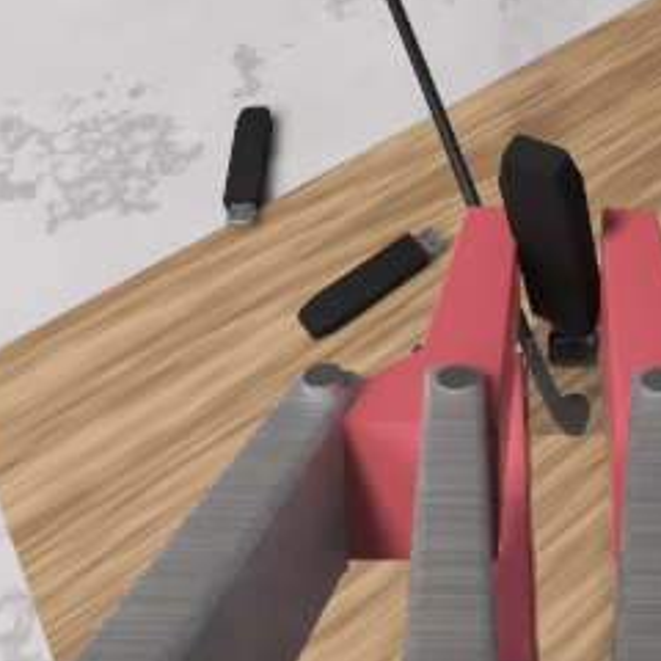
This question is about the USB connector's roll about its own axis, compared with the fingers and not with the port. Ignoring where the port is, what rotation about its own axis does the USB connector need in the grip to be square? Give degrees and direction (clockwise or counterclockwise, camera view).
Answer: 27.3° counterclockwise
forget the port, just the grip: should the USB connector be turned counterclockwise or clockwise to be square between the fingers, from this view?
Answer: counterclockwise
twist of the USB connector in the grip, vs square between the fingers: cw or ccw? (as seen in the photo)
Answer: cw
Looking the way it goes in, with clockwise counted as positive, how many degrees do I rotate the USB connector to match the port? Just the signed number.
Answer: -27.3
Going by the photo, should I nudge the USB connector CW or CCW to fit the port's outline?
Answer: Nudge it 27.3° CCW.
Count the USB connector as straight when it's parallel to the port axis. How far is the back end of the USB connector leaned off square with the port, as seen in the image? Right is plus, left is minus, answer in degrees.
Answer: -6.3°
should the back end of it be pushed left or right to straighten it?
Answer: right
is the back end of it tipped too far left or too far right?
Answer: left
